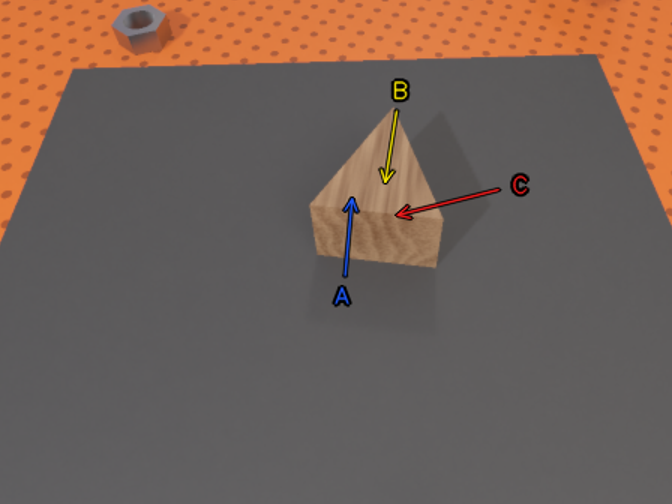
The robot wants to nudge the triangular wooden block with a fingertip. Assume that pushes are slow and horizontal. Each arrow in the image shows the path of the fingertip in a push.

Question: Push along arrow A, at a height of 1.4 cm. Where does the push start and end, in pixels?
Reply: From [345, 275] to [352, 199]

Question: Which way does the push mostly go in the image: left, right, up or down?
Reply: up

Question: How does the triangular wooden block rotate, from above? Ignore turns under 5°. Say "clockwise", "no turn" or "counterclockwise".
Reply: clockwise
